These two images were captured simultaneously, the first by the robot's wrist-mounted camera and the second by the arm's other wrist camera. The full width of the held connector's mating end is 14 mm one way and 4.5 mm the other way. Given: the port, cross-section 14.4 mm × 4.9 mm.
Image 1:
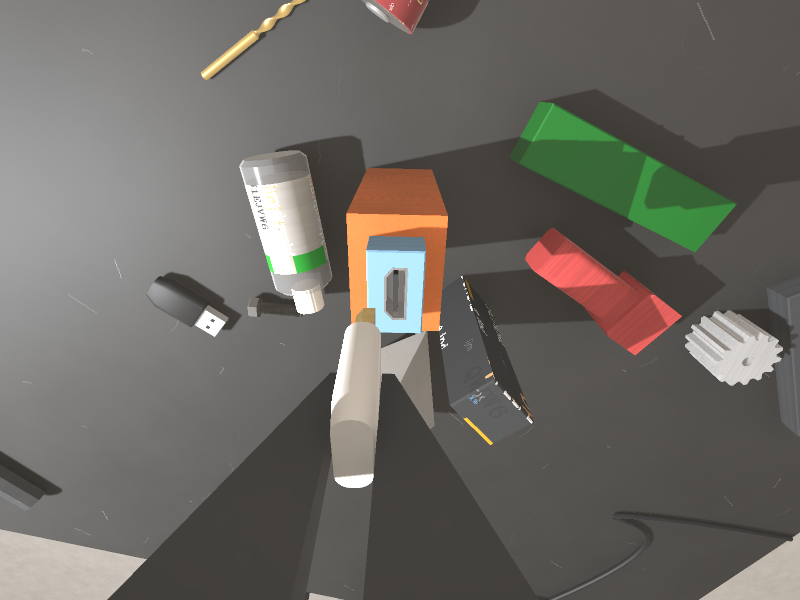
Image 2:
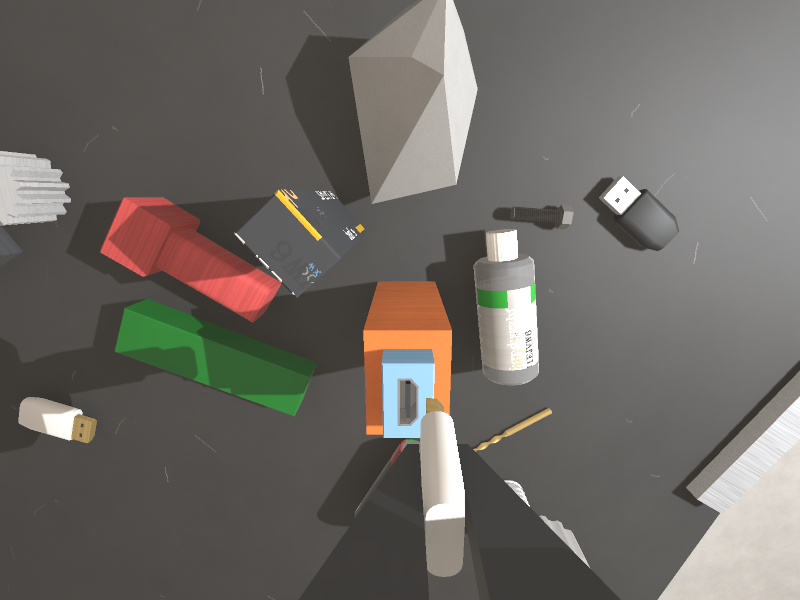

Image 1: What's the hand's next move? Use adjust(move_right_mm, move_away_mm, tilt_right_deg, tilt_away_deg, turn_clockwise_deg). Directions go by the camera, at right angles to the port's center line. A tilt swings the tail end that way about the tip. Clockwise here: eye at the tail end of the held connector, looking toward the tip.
adjust(6.4, -3.4, -2, 0, 0)
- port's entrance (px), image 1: [395, 294]
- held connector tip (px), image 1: [366, 333]
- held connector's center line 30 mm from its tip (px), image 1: [355, 429]
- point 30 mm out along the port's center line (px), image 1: [392, 363]
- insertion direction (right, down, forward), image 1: [0.01, -0.48, 0.88]
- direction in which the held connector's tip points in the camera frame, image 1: [-0.02, -0.48, 0.88]
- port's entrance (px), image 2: [408, 402]
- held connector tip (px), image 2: [434, 422]
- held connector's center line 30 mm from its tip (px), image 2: [442, 515]
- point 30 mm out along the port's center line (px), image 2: [409, 472]
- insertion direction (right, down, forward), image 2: [0.01, -0.27, 0.96]
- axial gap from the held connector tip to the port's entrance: 15 mm
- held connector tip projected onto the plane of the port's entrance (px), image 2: [430, 393]
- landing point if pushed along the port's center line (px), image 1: [370, 303]
